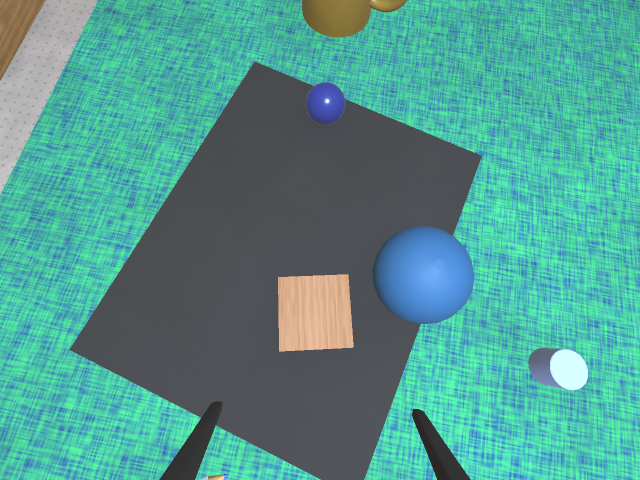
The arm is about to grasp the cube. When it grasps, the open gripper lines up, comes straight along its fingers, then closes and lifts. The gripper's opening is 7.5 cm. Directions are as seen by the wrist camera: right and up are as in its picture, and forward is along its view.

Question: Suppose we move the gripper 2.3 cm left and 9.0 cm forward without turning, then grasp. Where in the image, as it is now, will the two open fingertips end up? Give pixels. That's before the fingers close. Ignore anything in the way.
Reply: (226, 339) and (340, 343)

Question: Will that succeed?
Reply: No

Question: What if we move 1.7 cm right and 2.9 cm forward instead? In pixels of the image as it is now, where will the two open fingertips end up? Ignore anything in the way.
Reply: (275, 376) and (431, 382)

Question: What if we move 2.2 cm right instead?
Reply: (277, 405) and (467, 412)

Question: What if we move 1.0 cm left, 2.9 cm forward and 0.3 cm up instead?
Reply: (217, 370) and (374, 377)

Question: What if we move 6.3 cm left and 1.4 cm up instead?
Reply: (62, 370) and (254, 377)

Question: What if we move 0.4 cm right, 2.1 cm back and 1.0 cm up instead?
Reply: (215, 406) and (440, 415)

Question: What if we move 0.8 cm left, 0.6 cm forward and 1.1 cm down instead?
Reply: (205, 424) and (388, 431)

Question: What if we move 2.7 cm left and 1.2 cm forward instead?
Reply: (166, 391) and (341, 398)
